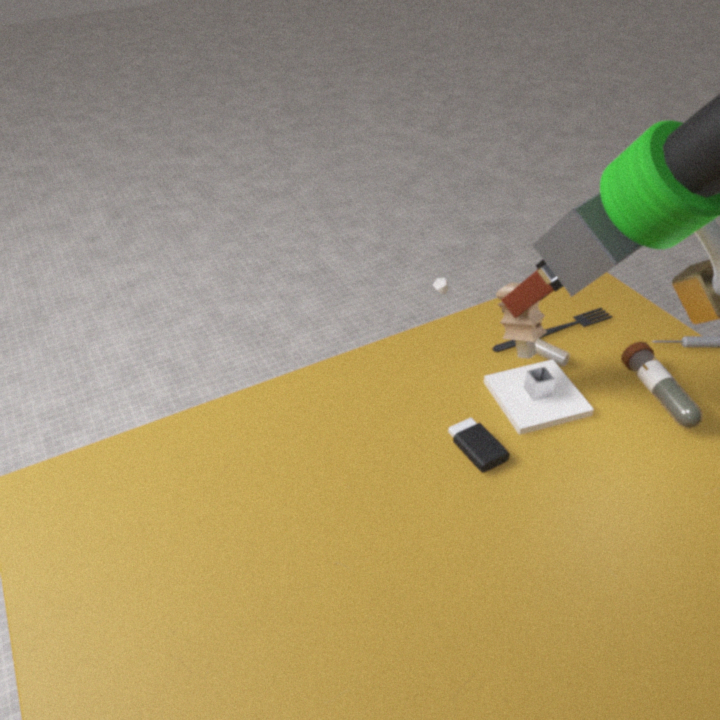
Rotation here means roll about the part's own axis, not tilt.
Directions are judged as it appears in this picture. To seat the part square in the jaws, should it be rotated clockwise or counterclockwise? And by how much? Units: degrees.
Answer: clockwise, 10°
